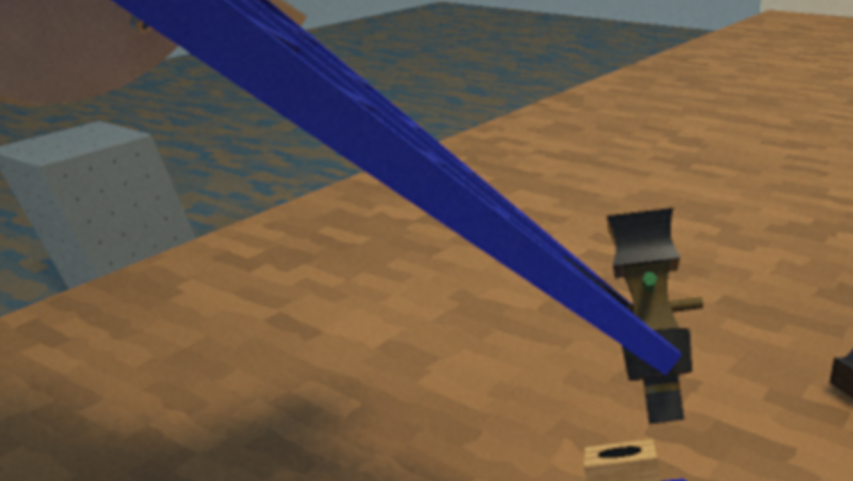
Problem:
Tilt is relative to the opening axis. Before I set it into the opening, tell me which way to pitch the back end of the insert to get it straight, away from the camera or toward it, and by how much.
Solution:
Toward the camera by 18°
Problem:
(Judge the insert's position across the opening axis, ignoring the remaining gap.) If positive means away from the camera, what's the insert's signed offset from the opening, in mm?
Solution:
+14 mm
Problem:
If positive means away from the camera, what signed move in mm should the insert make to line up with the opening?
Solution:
-14 mm
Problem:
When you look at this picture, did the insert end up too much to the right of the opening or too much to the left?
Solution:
right
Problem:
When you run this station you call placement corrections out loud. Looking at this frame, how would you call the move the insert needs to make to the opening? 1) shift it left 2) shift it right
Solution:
1
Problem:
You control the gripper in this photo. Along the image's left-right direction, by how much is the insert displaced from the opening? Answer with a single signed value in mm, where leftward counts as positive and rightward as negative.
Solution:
-11 mm
